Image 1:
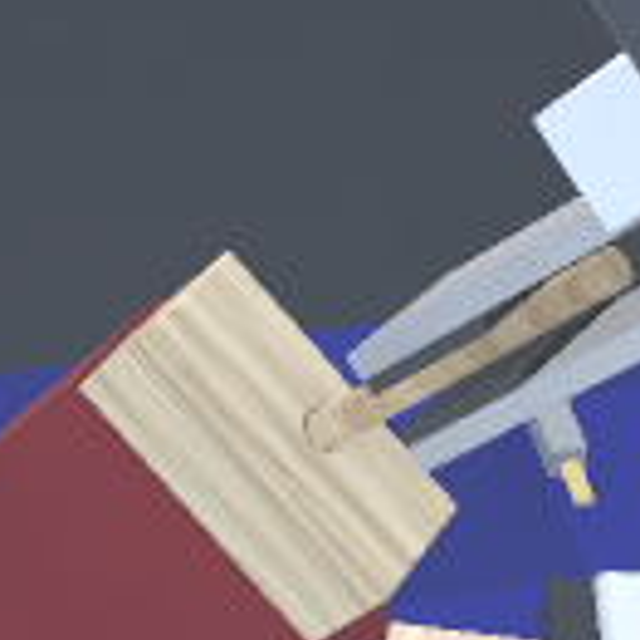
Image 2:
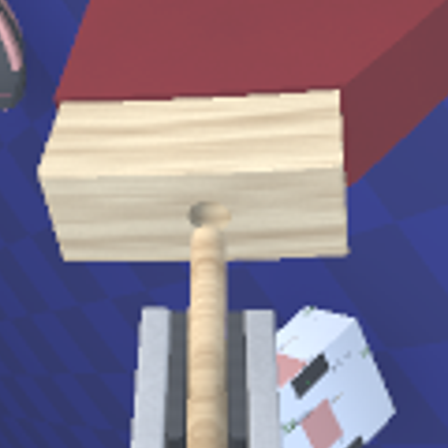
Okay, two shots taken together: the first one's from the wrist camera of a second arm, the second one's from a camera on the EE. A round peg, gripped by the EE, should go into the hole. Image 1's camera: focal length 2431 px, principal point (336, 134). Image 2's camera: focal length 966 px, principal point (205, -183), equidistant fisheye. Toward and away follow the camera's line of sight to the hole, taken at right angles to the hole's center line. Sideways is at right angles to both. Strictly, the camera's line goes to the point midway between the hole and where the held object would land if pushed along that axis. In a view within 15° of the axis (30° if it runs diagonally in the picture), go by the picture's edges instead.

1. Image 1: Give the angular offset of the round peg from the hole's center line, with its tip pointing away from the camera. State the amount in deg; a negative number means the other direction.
-2.1
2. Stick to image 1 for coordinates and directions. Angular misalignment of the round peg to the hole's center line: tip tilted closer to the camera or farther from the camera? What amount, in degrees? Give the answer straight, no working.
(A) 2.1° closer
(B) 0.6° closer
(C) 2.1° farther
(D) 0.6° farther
A
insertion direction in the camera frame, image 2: [0.08, -0.35, 0.93]
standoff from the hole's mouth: 2.1 mm
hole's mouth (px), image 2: (209, 216)
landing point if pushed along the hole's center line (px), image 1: (313, 438)
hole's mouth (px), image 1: (323, 429)
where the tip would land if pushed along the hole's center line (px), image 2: (209, 227)
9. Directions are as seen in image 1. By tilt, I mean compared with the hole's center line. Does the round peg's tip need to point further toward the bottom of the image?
Yes
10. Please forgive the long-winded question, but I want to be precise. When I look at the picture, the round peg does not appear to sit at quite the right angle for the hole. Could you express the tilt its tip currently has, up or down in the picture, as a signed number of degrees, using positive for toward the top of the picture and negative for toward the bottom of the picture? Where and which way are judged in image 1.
+4.3°
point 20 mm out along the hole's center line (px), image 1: (421, 360)
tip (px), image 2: (208, 237)
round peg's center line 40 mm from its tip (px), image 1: (553, 302)
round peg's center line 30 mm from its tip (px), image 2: (207, 404)
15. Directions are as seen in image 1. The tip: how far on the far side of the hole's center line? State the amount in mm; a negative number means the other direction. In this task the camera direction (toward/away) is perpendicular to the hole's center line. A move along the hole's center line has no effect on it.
-2.2
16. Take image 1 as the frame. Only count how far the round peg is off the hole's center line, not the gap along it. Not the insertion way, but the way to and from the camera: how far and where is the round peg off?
2.2 mm too close to the camera
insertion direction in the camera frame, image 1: [-0.57, 0.48, 0.67]
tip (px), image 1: (323, 431)
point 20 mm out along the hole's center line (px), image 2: (196, 322)
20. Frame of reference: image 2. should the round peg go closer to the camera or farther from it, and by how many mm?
closer to the camera, 2.2 mm
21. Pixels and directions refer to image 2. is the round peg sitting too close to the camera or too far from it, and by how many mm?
too far from the camera, 2.2 mm
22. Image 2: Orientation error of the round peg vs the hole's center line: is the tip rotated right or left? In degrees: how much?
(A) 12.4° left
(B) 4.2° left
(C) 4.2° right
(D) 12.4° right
B
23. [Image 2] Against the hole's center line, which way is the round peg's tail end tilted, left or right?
right
